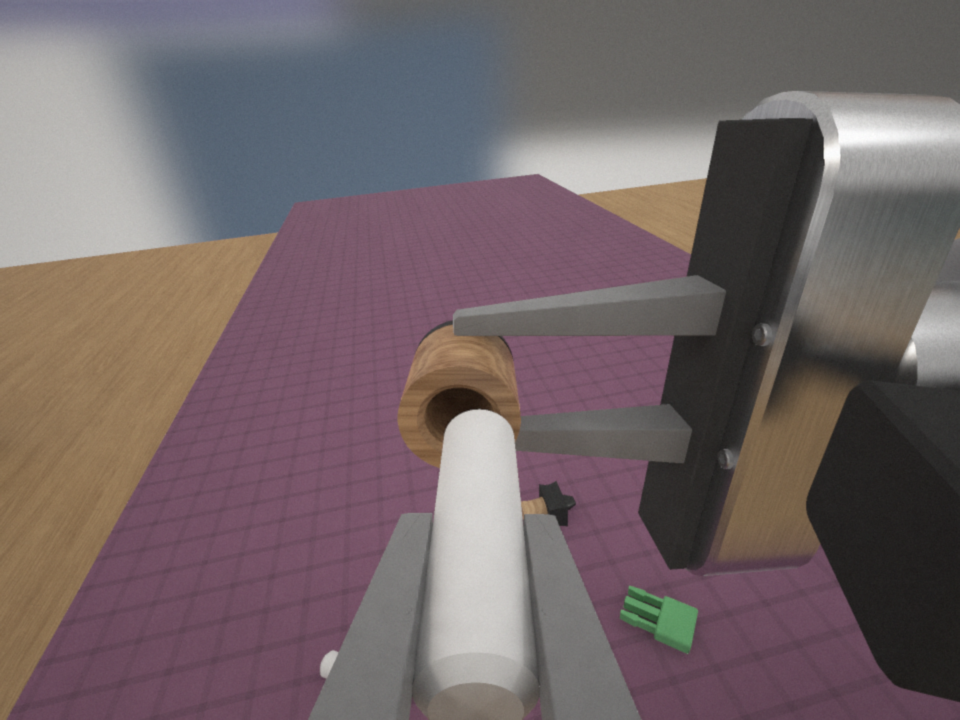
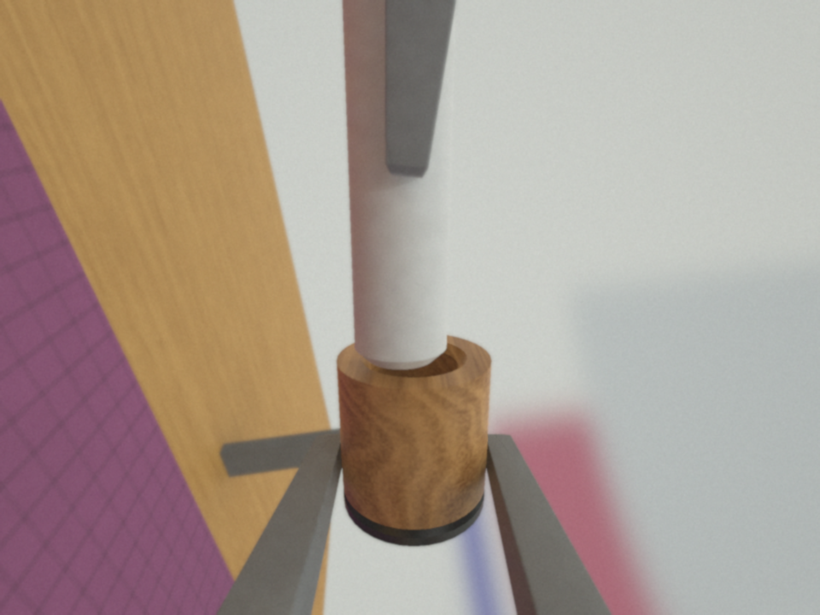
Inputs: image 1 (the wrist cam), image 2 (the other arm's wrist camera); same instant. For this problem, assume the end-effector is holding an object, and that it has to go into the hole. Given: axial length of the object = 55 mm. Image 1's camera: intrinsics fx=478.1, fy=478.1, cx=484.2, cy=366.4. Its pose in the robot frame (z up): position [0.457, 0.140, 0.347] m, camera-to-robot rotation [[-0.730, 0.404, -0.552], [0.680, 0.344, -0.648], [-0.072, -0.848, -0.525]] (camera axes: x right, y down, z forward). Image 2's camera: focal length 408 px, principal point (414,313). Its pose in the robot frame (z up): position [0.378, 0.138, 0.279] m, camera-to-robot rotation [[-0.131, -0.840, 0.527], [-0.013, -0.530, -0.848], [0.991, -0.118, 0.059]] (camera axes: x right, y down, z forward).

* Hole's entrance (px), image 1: (459,421)
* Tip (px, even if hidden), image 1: (479,434)
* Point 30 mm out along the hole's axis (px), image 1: (451,523)
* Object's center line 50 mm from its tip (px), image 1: (476,665)
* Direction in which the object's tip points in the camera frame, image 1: [0.00, -0.44, 0.90]
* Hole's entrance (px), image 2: (414,355)
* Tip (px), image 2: (400,356)
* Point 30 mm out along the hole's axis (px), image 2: (414,174)
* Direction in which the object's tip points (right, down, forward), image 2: [0.00, 0.96, 0.26]
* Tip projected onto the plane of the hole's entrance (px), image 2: (400,365)
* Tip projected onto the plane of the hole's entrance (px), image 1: (479,430)
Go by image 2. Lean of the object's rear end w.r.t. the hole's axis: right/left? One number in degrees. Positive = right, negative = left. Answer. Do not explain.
+0.3
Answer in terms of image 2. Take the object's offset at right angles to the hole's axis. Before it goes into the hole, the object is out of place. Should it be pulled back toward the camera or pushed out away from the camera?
Pushed out
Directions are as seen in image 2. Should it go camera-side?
No.
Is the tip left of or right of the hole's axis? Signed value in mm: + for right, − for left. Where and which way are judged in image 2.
-2.2
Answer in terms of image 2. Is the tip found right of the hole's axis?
No
